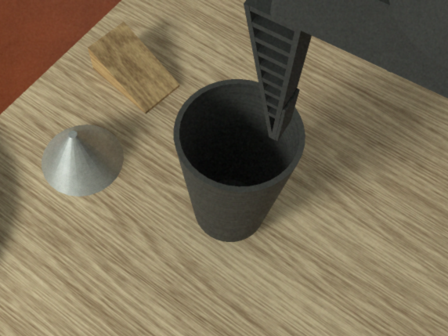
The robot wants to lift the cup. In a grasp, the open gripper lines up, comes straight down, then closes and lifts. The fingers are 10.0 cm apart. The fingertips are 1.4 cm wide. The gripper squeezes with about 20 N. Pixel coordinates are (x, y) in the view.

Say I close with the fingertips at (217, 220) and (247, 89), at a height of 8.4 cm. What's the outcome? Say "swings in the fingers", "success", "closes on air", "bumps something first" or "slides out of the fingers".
success
